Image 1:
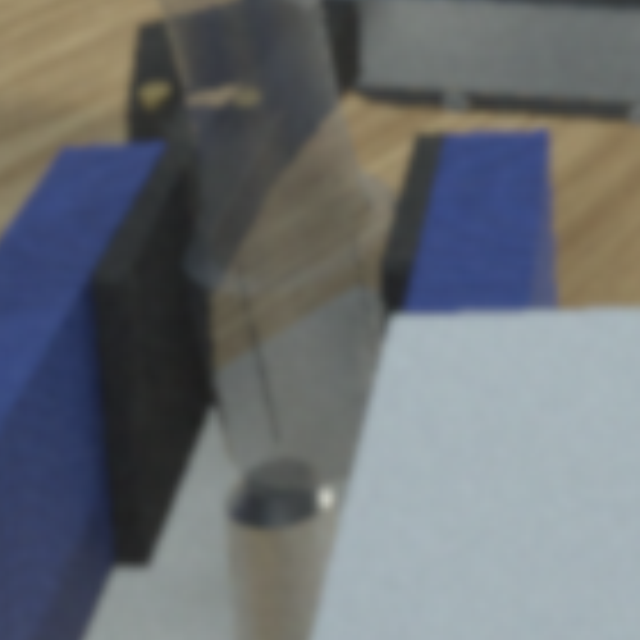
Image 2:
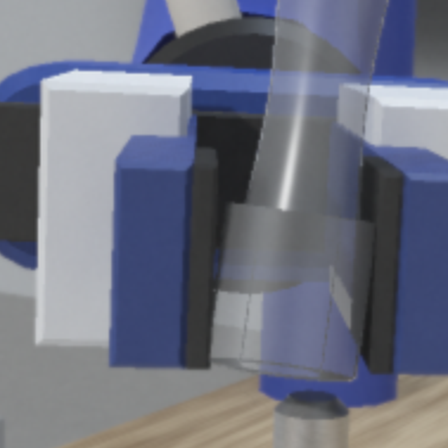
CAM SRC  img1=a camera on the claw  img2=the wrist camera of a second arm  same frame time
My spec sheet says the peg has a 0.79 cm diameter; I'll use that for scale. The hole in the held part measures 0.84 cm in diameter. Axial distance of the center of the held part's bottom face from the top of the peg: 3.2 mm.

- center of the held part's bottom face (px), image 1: (329, 416)
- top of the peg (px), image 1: (277, 477)
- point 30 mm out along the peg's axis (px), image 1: (251, 85)
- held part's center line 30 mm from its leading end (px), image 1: (253, 53)
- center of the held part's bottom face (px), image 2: (280, 369)
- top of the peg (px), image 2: (312, 396)
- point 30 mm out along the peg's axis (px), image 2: (327, 106)
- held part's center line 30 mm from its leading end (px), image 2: (321, 77)
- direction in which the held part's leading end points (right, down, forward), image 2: [-0.14, 0.99, 0.00]
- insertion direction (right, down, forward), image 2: [-0.05, 0.99, 0.13]
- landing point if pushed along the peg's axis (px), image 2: (279, 400)
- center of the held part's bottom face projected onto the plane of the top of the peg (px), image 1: (332, 456)

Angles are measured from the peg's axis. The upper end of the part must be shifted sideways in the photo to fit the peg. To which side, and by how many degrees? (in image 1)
Right, 7°

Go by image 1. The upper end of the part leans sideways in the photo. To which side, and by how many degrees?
Left, 7°

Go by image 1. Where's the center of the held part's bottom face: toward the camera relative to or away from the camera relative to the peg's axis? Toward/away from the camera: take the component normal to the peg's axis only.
away

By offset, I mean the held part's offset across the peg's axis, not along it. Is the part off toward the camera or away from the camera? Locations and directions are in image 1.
away from the camera

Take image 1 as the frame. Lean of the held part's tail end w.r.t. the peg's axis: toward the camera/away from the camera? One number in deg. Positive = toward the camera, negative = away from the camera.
6

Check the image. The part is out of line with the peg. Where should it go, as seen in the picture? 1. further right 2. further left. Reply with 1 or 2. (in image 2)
1

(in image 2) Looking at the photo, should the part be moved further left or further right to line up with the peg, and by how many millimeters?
Further right, 3.5 mm

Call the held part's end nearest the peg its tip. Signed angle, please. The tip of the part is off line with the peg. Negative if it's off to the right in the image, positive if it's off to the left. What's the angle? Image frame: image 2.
5°

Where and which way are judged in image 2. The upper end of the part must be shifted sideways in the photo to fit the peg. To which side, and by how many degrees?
Left, 5°
